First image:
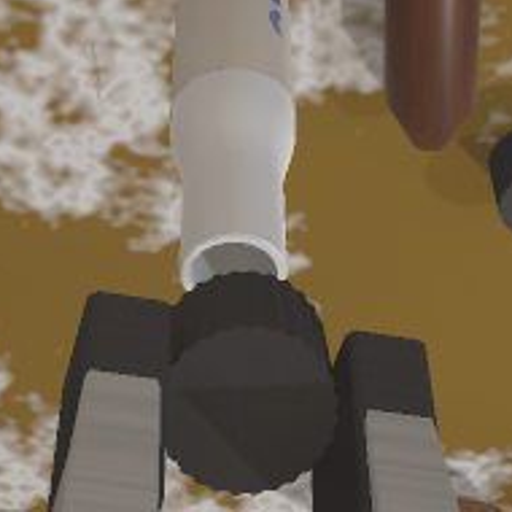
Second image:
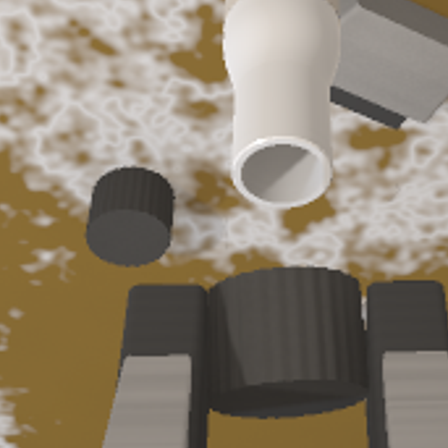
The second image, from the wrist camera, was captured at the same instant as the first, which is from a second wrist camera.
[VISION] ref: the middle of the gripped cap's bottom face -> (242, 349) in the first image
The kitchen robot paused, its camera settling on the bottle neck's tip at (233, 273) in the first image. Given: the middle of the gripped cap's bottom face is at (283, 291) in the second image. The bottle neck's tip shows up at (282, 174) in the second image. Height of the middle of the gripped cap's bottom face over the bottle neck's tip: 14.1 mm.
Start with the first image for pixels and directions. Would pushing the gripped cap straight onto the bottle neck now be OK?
No. Tilt the gripped cap's rear end 2° left and 22° away from the camera, pivoting on its leading end. Move the gripped cap 1.0 mm left and 4.1 mm away from the camera. Then guide it straight on.
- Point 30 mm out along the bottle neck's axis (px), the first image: (233, 511)
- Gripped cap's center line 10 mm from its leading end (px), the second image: (288, 382)
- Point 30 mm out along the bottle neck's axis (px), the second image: (282, 392)
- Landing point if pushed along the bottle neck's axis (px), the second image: (282, 198)
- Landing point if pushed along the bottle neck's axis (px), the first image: (241, 248)
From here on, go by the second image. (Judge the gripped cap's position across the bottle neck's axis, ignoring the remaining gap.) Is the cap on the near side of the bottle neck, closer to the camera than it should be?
No
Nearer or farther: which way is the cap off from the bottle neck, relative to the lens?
Farther
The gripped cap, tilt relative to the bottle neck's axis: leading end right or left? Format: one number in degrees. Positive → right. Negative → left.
-3
